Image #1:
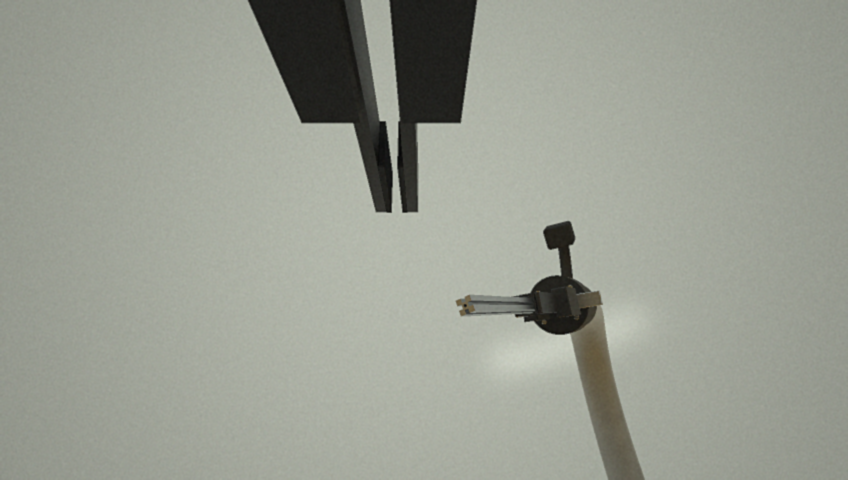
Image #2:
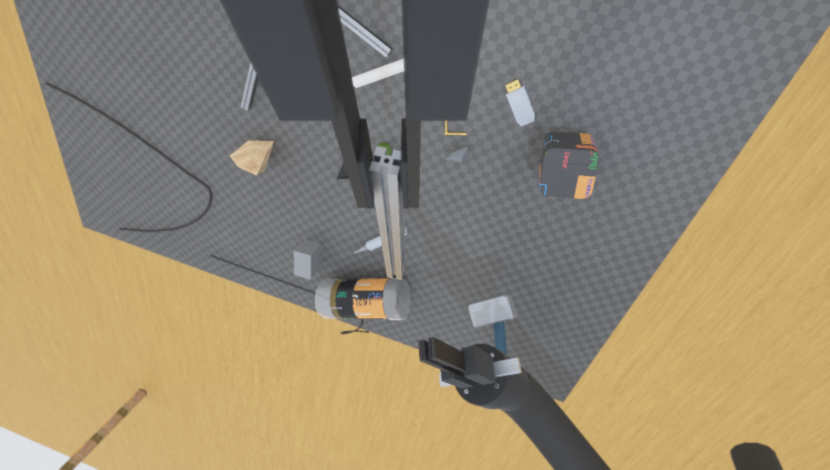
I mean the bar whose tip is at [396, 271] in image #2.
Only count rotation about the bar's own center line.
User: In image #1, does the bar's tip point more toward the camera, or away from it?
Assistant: Toward

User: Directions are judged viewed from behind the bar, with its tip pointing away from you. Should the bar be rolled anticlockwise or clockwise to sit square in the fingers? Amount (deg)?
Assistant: Anticlockwise, 11.7 degrees

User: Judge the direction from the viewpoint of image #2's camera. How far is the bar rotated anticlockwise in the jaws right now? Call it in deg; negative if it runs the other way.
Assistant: -11.7
